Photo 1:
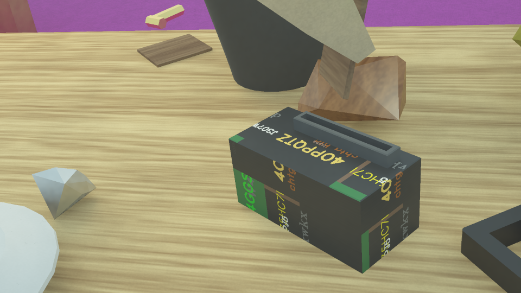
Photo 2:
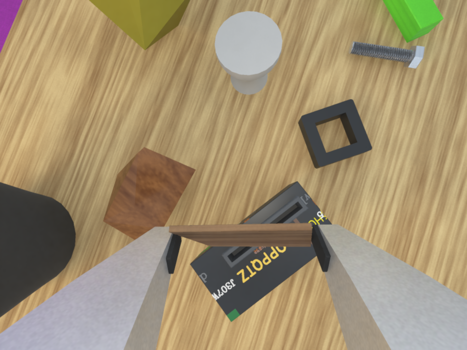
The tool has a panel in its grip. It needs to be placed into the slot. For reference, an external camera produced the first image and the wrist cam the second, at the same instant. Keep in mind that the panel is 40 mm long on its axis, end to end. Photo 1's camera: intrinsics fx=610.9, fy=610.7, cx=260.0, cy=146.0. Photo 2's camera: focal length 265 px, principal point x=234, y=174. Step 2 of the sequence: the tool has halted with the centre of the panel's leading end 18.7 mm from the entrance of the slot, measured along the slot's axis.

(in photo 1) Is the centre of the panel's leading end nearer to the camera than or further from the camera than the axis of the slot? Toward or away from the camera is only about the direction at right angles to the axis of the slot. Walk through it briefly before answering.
Leading end at x=332, y=85, slot at x=343, y=130
Gap along the axis ≈ 18.7 mm
Pushed straight in, it lands at x=334, y=127
Its miss has a component of 3.9 px further from the camera
Scale that way ≈ 1.25 px/mm
Offset = 3.9 / 1.25 = 3.1 mm
Answer: further
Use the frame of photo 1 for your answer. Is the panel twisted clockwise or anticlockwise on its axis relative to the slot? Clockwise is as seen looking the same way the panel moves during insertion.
clockwise
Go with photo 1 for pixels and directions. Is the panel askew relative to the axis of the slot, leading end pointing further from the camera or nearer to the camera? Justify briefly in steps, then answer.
Leading end at x=332, y=85
10 mm back along its center line: x=337, y=59
If it were straight, that would be at x=330, y=61
The difference has a component of 2.5 px further from the camera
At about 1.06 px/mm, that's 2.5 / 1.06 = 2.4 mm
Its back end leans asin(2.4 / 10) = 14° that way, so its leading end points nearer to the camera
Answer: nearer
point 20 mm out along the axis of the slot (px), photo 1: x=341, y=85
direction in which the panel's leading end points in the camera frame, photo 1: [-0.15, 0.94, 0.31]
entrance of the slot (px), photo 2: x=265, y=231
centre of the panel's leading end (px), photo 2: x=258, y=244
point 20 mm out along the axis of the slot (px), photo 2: x=267, y=237
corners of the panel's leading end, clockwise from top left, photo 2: x=211, y=241, x=310, y=241, x=310, y=246, x=211, y=246
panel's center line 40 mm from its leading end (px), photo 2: x=235, y=227
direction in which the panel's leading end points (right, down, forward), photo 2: [0.25, 0.36, 0.90]
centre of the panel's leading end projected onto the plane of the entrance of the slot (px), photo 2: x=257, y=237
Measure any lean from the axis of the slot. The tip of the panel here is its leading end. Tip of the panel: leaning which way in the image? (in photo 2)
Right
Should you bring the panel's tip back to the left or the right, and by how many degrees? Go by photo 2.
The left, 11°
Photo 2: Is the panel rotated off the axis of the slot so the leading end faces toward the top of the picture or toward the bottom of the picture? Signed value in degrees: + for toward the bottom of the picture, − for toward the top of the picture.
+16
